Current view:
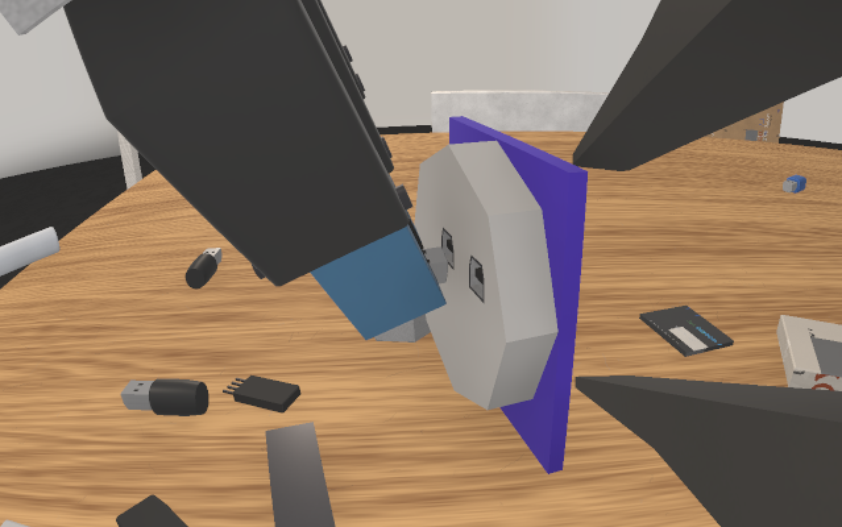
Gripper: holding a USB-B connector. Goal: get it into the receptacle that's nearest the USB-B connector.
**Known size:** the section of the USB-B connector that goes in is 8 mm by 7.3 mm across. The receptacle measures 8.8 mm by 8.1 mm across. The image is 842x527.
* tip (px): (443, 263)
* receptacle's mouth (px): (447, 247)
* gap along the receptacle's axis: 1.5 mm
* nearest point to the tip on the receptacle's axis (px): (442, 248)
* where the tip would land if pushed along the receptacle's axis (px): (448, 262)
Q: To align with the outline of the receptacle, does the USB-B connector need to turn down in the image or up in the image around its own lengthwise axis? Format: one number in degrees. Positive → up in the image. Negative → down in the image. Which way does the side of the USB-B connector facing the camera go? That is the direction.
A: 24
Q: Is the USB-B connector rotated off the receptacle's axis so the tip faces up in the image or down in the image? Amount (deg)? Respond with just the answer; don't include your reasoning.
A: 0 degrees
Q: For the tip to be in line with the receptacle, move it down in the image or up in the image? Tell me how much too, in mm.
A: 4.0 mm up
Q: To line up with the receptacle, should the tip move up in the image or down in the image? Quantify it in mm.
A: 4.0 mm up
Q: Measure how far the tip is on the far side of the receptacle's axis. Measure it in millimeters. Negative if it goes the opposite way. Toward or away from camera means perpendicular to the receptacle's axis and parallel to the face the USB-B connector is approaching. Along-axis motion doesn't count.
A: 1.0
